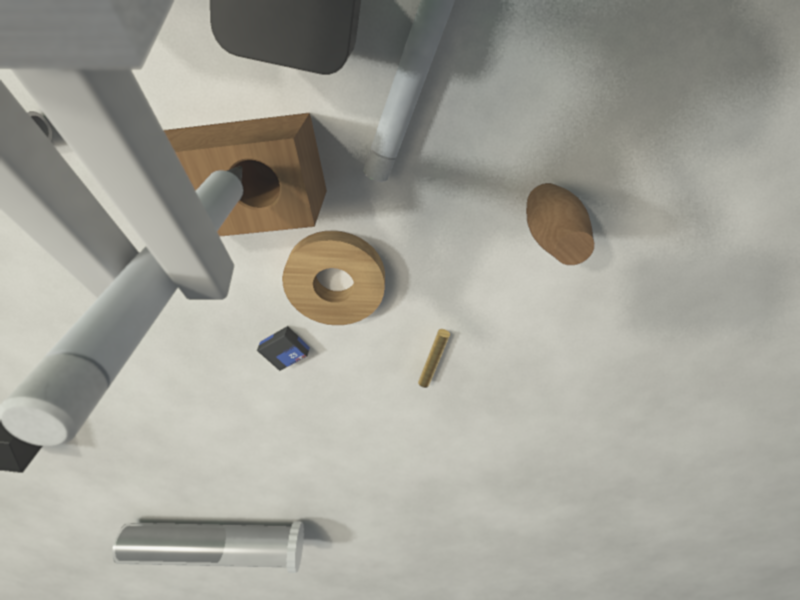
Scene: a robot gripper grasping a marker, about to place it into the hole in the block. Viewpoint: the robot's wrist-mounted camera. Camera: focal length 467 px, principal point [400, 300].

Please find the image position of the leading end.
[240, 167]

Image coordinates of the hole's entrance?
[254, 185]

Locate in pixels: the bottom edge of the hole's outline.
[258, 208]

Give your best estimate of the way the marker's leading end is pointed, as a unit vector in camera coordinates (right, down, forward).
[0.00, -0.58, 0.81]

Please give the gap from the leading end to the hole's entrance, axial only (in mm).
1 mm

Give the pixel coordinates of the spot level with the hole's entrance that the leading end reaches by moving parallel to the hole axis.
[241, 166]

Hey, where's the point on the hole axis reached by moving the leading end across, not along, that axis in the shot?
[253, 186]

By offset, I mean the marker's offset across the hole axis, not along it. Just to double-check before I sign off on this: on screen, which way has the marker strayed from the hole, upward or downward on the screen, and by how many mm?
Upward, 7 mm

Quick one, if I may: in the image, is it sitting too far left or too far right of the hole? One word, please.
left

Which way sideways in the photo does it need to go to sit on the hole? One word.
right

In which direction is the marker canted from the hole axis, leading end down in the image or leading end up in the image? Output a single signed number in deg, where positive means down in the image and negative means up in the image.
0

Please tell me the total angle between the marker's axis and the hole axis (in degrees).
0°
